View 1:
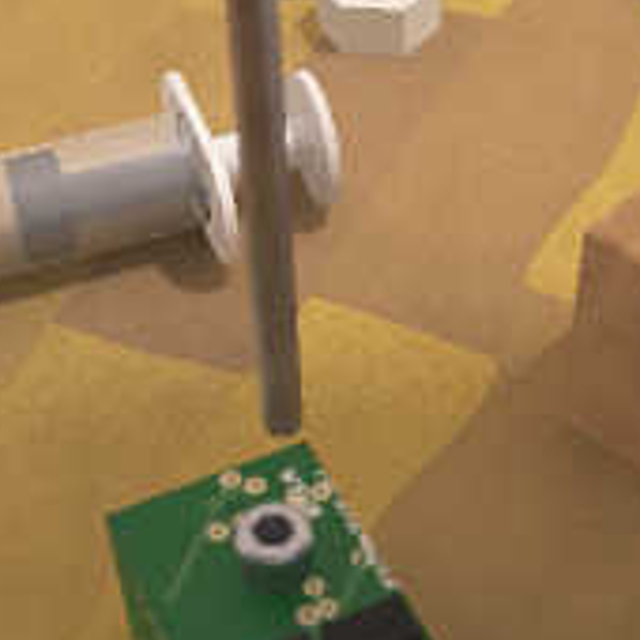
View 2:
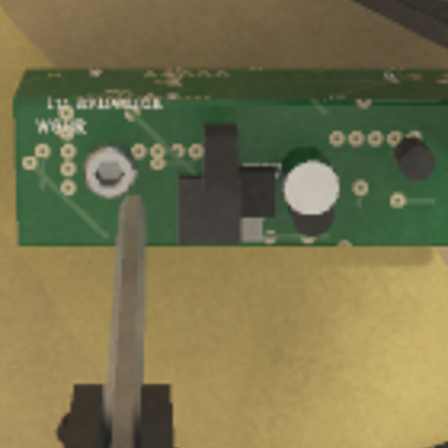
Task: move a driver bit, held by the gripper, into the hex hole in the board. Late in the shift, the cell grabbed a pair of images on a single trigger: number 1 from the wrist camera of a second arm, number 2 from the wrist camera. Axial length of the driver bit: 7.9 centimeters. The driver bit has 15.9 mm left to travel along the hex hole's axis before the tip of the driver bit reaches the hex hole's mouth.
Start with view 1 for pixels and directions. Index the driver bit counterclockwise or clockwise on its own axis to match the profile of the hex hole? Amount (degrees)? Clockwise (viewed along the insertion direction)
Hard to tell from this view: somewhere between 8 degrees clockwise and 23 degrees counterclockwise. A closer look or another angle would help.
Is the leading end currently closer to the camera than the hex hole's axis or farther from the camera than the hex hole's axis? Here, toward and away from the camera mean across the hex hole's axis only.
closer
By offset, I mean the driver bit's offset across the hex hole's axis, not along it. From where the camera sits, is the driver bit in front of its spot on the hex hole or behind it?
in front
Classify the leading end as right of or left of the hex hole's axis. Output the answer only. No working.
right
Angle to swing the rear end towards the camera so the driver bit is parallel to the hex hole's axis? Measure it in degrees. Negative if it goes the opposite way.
0
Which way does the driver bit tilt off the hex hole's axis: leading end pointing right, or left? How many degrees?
0 degrees
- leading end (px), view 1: [282, 425]
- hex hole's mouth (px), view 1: [273, 530]
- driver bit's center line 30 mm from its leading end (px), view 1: [257, 87]
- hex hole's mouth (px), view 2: [109, 174]
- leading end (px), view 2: [133, 206]
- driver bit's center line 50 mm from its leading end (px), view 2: [125, 370]
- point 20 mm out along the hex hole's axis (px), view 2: [104, 219]
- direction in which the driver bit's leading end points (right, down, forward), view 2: [-0.01, -0.33, 0.94]
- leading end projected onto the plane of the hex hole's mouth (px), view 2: [134, 171]
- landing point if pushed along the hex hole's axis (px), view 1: [292, 556]
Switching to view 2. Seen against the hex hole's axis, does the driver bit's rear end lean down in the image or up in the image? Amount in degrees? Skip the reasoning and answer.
0 degrees
